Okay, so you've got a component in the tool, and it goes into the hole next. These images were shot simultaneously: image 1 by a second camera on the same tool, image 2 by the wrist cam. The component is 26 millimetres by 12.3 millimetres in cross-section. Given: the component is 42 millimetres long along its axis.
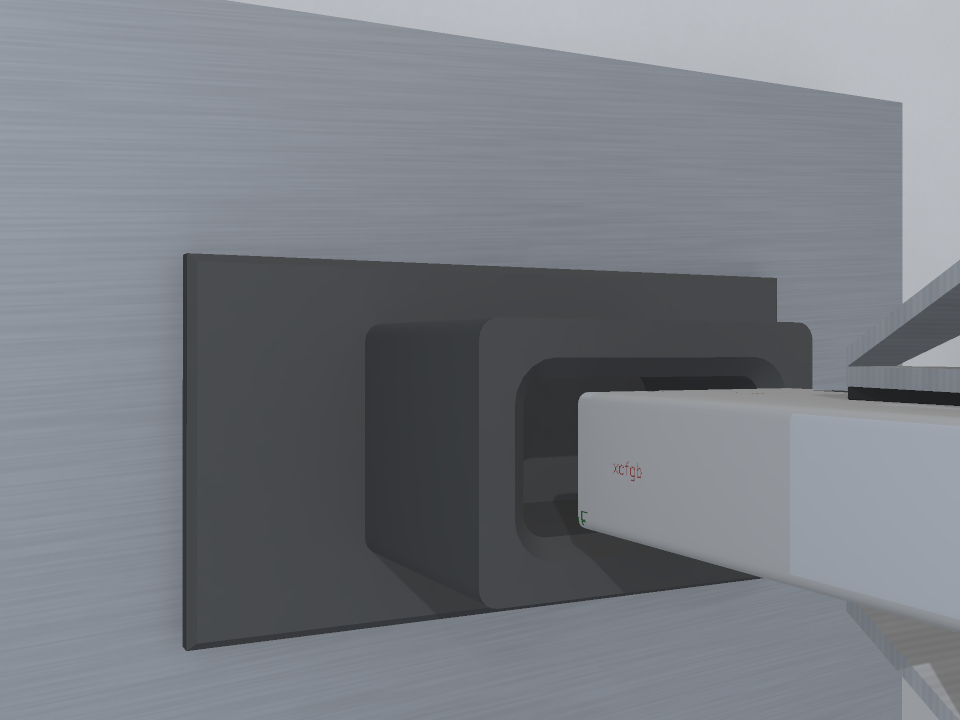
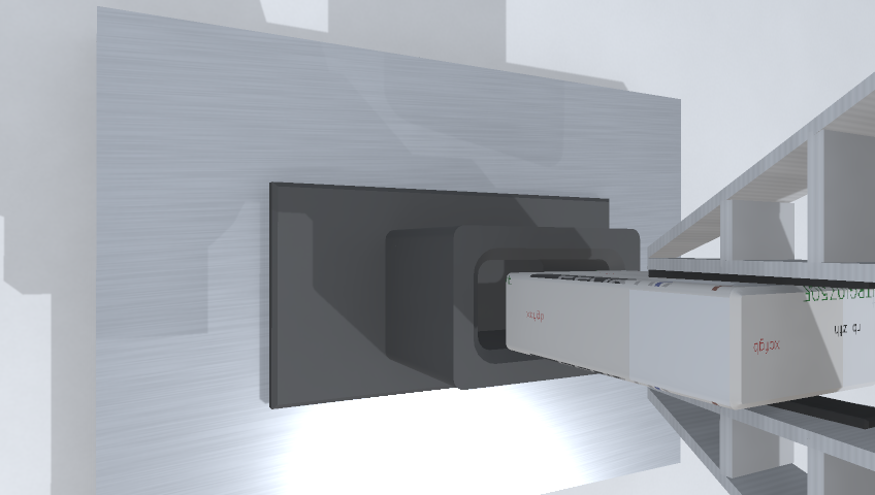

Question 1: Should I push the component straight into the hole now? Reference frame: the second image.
Yes. It's lined up and straight, so slide it straight in.
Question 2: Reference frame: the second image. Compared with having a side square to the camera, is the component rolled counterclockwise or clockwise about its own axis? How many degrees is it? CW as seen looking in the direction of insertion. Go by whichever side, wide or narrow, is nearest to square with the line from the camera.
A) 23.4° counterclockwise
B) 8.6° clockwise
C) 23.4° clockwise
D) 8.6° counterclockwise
D
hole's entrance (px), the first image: [660, 454]
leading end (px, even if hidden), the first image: [688, 453]
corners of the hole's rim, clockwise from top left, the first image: [533, 379], [772, 376], [771, 520], [533, 542]
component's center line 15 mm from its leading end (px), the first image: [802, 469]
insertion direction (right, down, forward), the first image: [-0.45, 0.00, 0.89]
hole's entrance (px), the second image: [554, 303]
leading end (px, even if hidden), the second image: [568, 307]
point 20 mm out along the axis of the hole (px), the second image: [640, 314]
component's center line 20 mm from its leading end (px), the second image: [660, 320]
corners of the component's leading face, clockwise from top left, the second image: [507, 277], [623, 274], [622, 334], [507, 344]
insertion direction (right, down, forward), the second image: [-0.45, 0.00, 0.89]
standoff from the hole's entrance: 4 mm
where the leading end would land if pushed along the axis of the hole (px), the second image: [553, 305]
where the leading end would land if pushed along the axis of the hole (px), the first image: [662, 450]
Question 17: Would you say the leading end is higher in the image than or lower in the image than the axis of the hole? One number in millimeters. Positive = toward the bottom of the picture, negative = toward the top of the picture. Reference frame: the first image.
0
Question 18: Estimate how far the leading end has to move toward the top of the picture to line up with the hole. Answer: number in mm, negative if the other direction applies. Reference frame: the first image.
0
